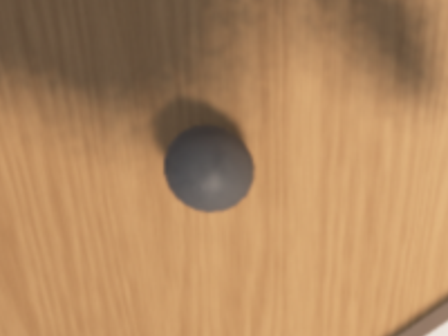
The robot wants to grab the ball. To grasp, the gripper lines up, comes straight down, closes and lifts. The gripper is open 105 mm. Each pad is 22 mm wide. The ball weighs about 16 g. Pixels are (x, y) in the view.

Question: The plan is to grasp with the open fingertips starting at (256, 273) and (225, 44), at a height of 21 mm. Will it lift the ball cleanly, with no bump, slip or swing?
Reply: Yes.
